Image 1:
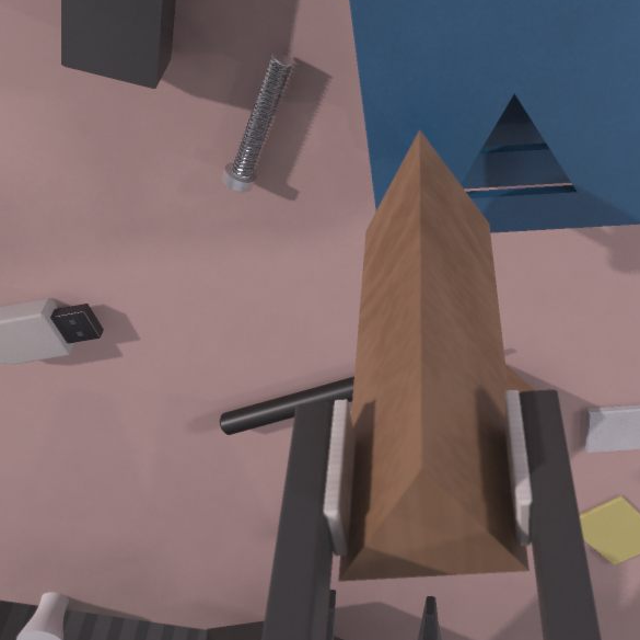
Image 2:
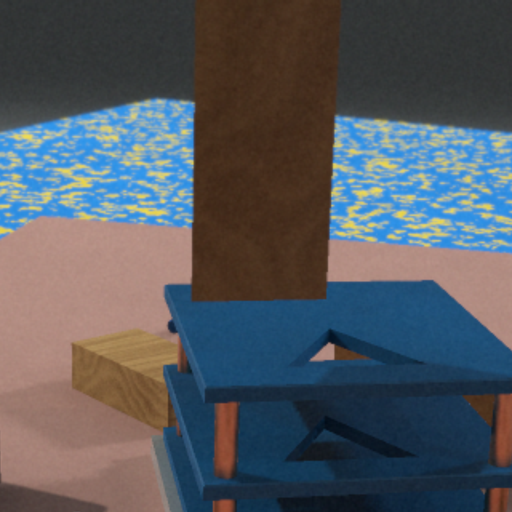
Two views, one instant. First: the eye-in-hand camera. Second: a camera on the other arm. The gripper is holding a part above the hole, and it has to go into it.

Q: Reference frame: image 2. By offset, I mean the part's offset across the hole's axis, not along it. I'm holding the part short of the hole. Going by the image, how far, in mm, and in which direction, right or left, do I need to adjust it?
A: 20.7 mm, right
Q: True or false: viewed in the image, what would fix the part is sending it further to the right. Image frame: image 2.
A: True
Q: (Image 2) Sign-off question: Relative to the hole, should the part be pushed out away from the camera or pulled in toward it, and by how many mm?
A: Out away from the camera, 3.3 mm
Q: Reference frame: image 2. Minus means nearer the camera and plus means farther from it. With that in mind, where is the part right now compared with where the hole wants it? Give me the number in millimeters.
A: -3.3 mm
